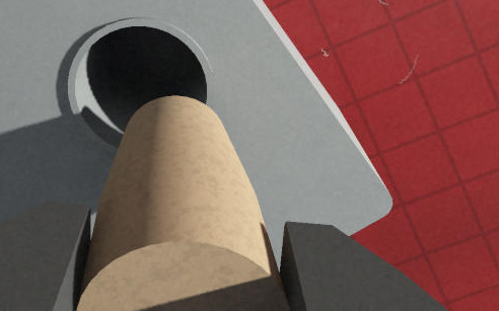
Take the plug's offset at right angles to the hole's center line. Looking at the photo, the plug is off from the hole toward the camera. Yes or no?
No
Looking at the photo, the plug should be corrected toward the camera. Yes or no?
Yes
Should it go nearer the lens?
Yes
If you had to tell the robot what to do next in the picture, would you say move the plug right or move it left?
I'd say move it left.
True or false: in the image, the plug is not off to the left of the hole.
True
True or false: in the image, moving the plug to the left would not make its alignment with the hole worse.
True
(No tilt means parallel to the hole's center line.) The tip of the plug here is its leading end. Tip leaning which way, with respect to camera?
Toward the camera.
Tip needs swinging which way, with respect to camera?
Away from the camera.
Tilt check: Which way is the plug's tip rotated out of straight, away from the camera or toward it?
The tip is rotated 7° toward the camera.
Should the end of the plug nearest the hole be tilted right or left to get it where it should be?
right
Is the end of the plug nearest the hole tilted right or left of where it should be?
left
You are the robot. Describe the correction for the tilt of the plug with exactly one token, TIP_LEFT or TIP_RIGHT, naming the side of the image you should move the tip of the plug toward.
TIP_RIGHT
